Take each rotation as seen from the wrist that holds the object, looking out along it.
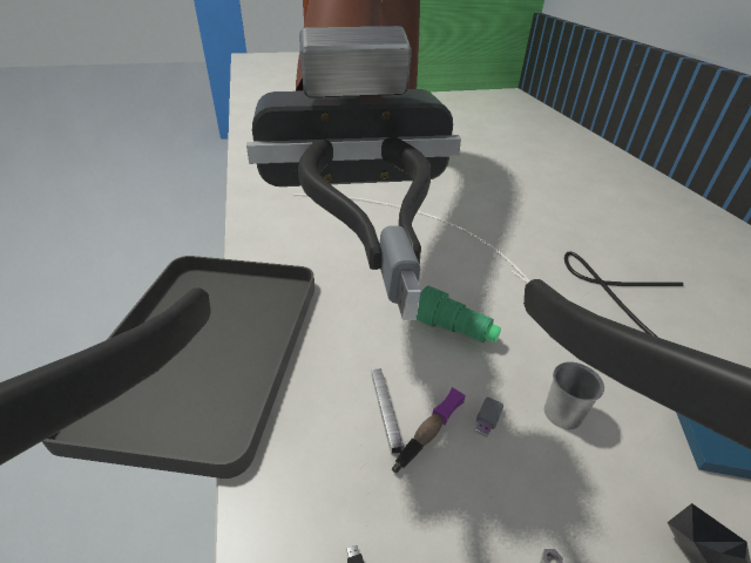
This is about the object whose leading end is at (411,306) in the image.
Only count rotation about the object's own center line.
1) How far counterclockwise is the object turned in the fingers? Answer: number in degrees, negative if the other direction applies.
4
